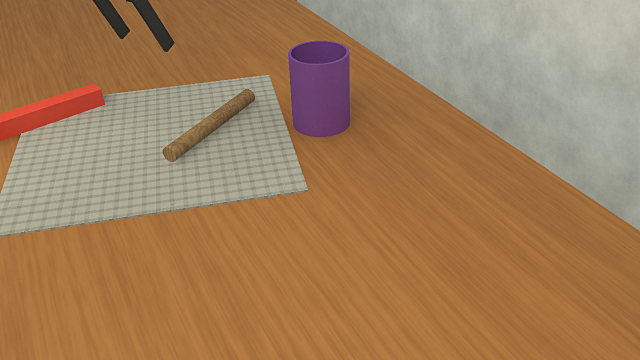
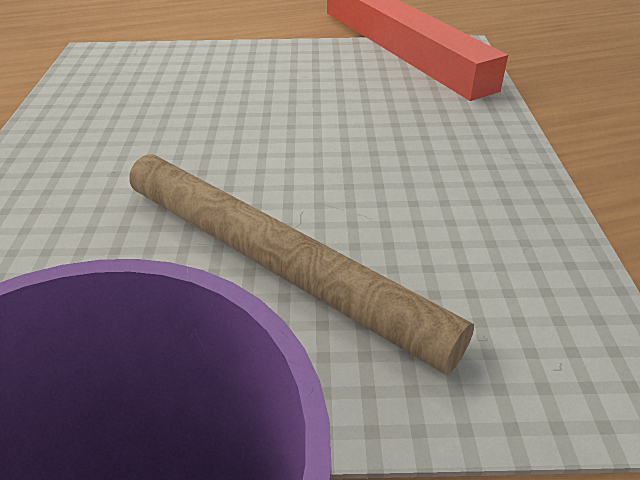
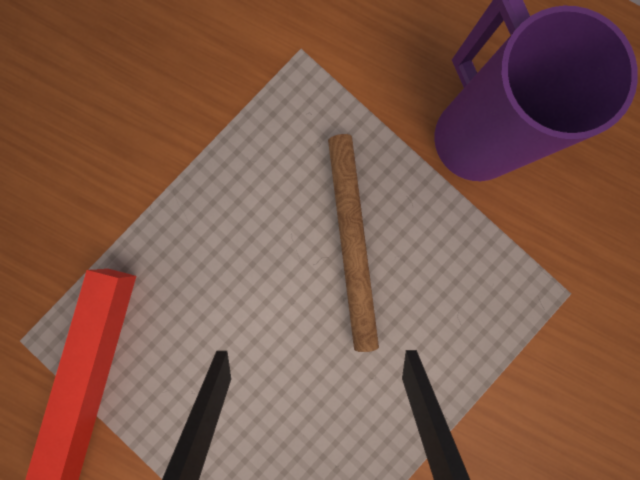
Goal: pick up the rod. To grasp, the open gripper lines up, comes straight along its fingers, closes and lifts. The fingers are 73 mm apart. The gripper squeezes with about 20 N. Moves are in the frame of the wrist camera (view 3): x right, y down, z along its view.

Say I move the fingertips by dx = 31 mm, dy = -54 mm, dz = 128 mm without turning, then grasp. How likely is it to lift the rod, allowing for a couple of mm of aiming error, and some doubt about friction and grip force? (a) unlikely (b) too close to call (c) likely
b
